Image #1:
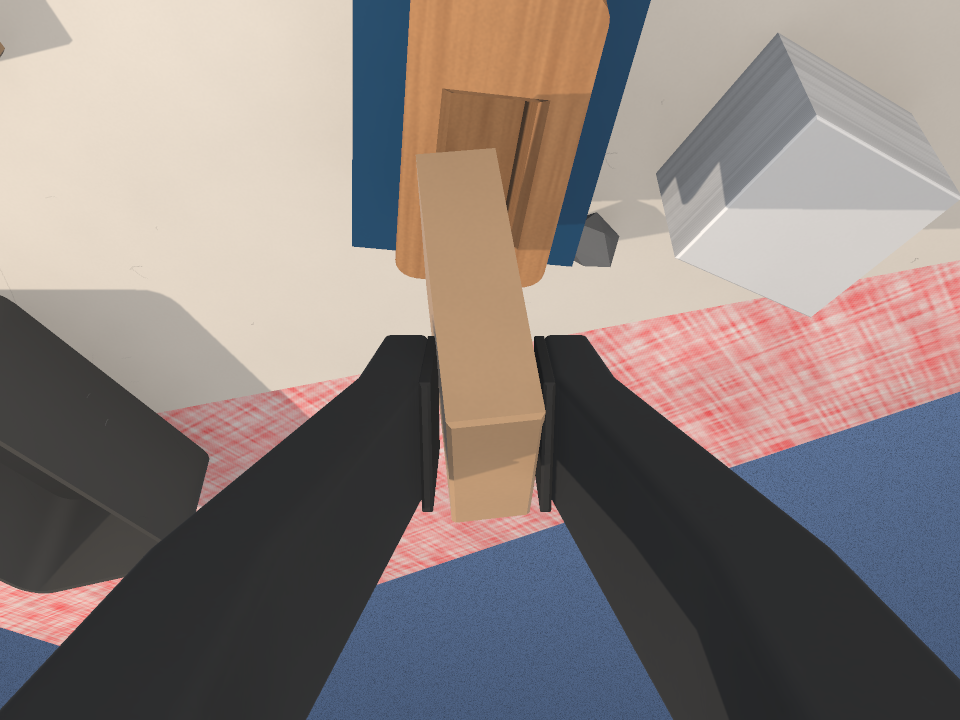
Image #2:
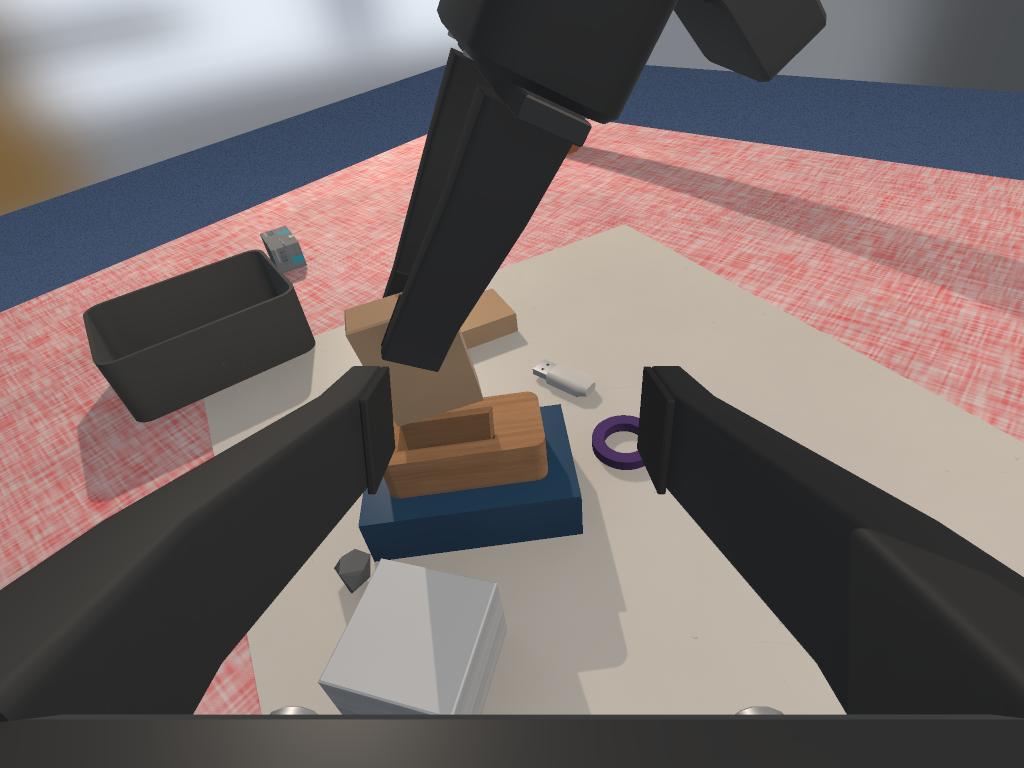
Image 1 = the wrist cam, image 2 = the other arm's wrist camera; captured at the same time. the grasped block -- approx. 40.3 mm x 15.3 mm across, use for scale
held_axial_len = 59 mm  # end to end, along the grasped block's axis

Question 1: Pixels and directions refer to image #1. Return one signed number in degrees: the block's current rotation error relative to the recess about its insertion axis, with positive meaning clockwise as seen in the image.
-7.1
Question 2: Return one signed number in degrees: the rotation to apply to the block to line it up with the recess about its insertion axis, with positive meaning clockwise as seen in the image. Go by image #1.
7.1
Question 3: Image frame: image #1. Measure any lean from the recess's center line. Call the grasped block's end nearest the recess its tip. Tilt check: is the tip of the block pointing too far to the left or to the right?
left
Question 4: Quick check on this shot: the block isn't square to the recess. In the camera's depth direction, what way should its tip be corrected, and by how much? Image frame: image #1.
Away from the camera, 6.8°
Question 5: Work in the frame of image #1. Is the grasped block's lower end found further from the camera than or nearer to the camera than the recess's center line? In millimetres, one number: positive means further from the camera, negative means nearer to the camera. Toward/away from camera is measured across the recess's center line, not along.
-0.5
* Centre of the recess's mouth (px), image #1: (481, 188)
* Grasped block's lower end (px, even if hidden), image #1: (457, 220)
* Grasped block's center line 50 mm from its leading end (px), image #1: (486, 428)
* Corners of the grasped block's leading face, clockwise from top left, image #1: (419, 154), (490, 148), (487, 275), (429, 280)
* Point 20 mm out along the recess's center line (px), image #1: (482, 249)
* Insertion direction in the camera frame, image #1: [0.00, -0.77, 0.64]
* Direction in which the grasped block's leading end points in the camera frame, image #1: [-0.12, -0.84, 0.53]
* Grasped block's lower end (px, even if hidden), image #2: (438, 402)
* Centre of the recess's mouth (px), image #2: (443, 428)
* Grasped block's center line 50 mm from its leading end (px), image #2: (402, 323)
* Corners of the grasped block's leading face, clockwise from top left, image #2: (397, 404), (476, 379), (482, 400), (399, 426)
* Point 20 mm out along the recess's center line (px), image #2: (435, 396)
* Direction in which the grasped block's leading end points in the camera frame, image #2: [0.19, 0.65, 0.74]
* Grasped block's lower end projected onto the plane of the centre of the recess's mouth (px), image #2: (443, 420)
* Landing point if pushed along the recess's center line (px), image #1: (458, 185)
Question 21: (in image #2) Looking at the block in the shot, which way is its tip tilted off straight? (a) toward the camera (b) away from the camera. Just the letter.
b
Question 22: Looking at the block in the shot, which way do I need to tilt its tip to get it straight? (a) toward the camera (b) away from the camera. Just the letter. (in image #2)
a
